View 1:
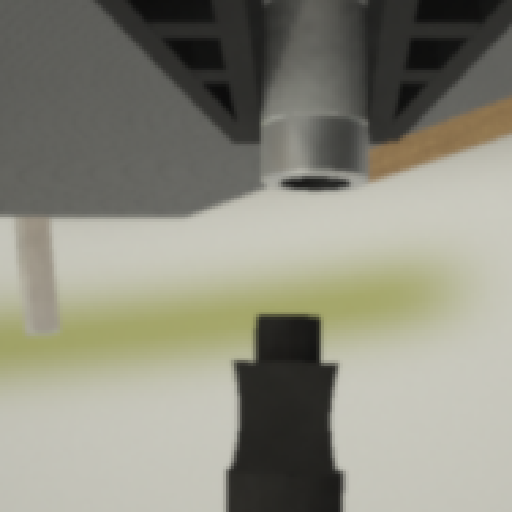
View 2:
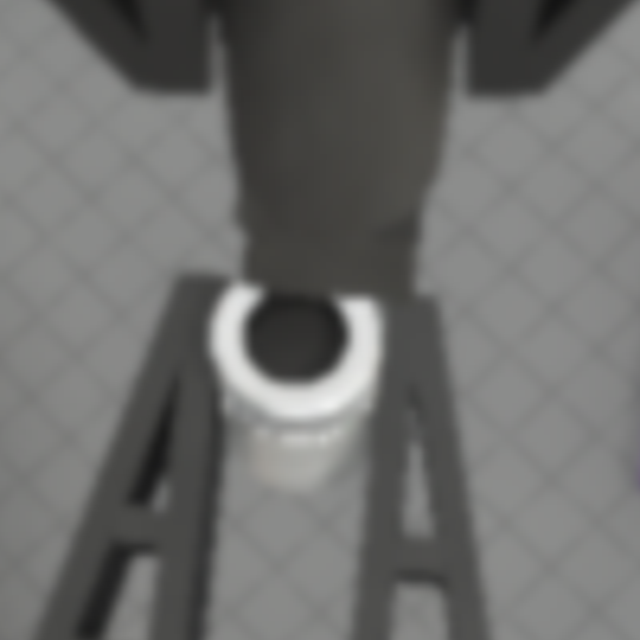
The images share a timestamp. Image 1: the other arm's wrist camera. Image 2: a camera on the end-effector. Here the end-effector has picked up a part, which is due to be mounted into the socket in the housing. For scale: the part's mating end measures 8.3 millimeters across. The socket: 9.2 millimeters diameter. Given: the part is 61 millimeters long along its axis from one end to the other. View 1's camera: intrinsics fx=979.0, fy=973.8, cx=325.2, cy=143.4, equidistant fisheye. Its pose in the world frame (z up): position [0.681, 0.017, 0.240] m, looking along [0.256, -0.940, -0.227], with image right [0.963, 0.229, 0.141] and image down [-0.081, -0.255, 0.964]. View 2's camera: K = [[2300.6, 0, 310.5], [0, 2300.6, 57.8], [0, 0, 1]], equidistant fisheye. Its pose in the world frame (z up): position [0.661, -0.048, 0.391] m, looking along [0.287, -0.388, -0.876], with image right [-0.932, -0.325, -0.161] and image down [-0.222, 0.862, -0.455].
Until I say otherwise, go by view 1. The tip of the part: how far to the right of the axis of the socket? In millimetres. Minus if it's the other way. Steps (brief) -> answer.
Tip at (288, 316), socket at (315, 183)
Gap along the axis ≈ 16.8 mm
Pushed straight in, it lands at (289, 187)
Its miss has a component of 26.0 px left
Scale that way ≈ 7.82 px/mm
Offset = 26.0 / 7.82 = 3.3 mm
Answer: -3.3
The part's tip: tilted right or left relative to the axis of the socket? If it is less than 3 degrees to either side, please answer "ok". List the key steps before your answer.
Tip at (288, 316)
20 mm back along its center line: (285, 473)
If it were straight, that would be at (288, 473)
The difference has a component of 3.4 px left
At about 8.02 px/mm, that's 3.4 / 8.02 = 0.4 mm
Its tail end leans asin(0.4 / 20) = 1° that way, so its tip points right
Answer: ok
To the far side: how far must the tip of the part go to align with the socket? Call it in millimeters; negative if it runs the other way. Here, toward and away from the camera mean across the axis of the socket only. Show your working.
View 1: tip at (288, 316), socket at (315, 183)
View 2: tip at (336, 236), socket at (295, 335)
Let g be the gap along the axis, d the offset away from view 1's camera, and s the offset to the right in view 1
s ≈ -3.3 mm
In view 1 it looks 16.9 mm out along the axis: 0.98 g + 0.19 d = 16.9
In view 2 it looks 7.1 mm out along the axis: 0.33 g + 0.92 d + 0.2 s = 7.1
Solving: g = 16.8 mm, d = 2.4 mm
Answer: -2.4
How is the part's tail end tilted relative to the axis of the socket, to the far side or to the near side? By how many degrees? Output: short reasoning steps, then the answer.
If it were straight, the part would be seen about 87° from end-on
It's seen about 85° from end-on
Its tail end leans 87 - 85 = 2° to the near side, so its tip points to the far side
Answer: Near side, 2 degrees
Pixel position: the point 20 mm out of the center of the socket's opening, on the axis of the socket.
(315, 341)
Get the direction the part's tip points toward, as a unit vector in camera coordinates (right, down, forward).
[0.02, -0.96, 0.26]
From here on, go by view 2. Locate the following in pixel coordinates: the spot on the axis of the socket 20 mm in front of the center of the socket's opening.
(287, 244)
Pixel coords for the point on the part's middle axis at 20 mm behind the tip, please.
(337, 134)
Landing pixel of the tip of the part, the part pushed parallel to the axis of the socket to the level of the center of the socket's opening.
(339, 312)
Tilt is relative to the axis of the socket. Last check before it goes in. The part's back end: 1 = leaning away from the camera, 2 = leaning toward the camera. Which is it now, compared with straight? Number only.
2
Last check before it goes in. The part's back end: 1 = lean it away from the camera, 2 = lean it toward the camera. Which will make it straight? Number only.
1
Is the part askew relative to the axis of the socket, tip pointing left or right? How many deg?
Left, 1 degree
